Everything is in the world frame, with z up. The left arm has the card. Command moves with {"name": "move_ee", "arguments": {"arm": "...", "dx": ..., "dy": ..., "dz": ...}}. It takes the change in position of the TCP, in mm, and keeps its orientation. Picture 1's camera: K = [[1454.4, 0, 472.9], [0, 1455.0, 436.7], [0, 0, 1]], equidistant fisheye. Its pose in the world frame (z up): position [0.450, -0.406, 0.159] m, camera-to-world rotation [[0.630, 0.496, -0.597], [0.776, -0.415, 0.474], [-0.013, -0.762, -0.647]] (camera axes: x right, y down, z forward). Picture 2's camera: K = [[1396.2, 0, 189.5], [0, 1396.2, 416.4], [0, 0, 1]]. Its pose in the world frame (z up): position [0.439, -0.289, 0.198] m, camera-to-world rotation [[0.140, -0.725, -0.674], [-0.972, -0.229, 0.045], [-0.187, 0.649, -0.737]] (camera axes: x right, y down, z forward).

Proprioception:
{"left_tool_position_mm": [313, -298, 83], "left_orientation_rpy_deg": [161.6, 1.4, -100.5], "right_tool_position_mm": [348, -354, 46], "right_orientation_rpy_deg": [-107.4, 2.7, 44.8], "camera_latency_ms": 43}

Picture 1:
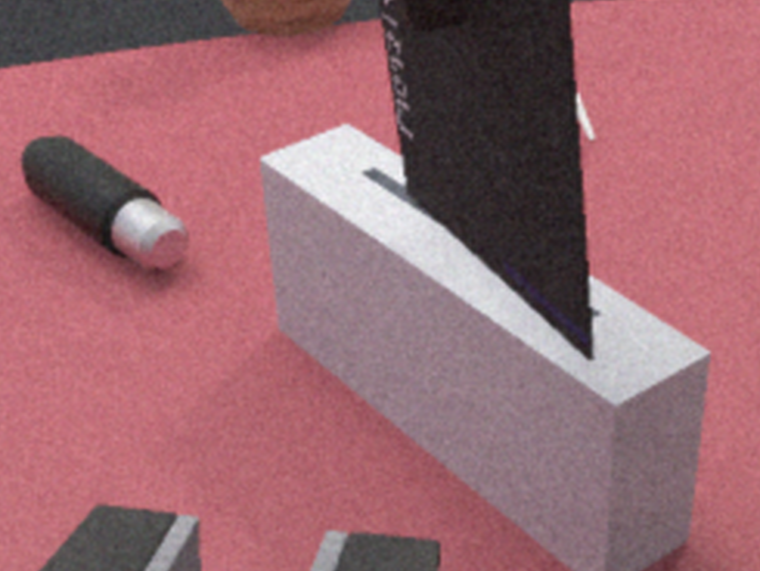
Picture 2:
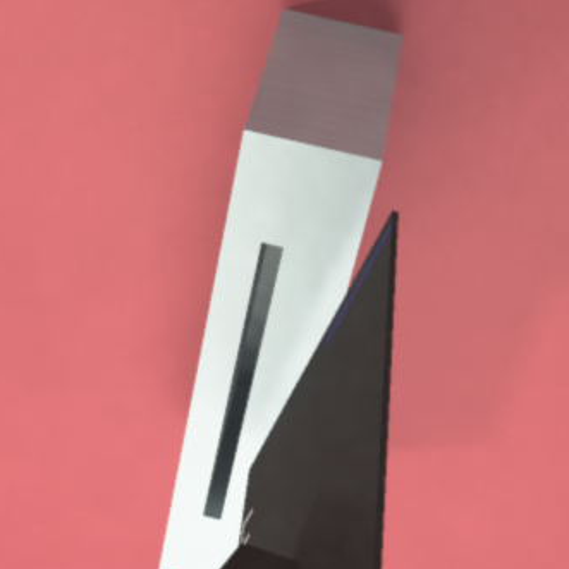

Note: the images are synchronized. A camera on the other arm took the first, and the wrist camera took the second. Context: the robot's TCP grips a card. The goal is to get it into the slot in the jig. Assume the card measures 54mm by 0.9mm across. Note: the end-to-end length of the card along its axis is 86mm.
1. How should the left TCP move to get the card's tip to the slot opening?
{"name": "move_ee", "arguments": {"arm": "left", "dx": -16, "dy": 9, "dz": -6}}
